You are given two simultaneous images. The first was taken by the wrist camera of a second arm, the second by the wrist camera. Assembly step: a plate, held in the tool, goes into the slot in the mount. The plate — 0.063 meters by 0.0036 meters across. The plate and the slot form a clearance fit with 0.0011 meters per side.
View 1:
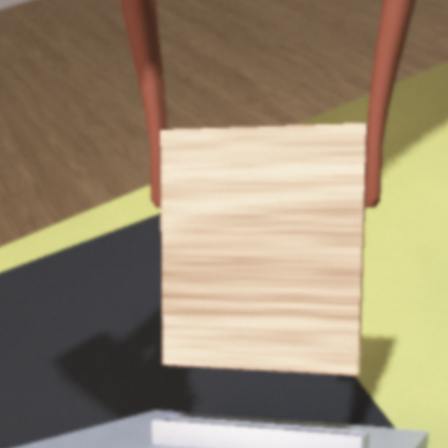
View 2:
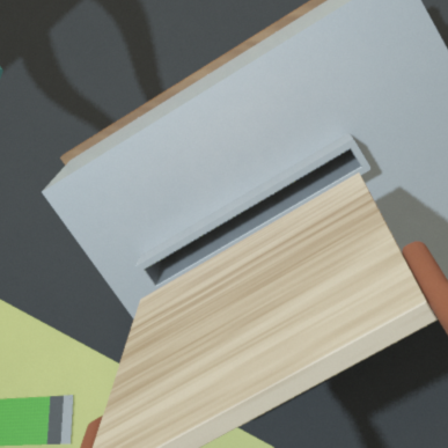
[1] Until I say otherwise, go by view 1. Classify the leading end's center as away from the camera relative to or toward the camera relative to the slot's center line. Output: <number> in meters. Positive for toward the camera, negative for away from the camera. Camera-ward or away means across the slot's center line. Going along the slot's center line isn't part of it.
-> 0.0000
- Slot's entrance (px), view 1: (258, 425)
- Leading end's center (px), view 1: (259, 369)
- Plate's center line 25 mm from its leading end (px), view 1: (260, 286)
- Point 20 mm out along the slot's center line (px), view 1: (259, 361)
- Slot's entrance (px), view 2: (250, 219)
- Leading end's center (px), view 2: (250, 243)
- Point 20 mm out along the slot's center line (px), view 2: (250, 246)
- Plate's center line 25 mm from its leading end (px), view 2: (251, 285)
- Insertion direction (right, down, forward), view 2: [0.00, -0.27, 0.96]
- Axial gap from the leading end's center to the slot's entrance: 0.0177 m
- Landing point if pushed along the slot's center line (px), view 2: (250, 219)
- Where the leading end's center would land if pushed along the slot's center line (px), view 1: (258, 425)

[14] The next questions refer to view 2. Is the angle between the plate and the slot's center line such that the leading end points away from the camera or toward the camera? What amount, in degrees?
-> 0°
